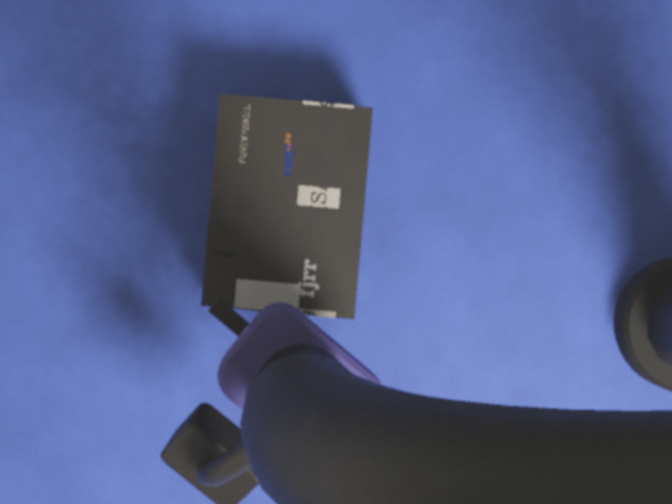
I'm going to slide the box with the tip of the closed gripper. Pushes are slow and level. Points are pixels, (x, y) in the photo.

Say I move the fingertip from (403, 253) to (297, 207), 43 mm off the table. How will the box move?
It slides along with almost no turn.
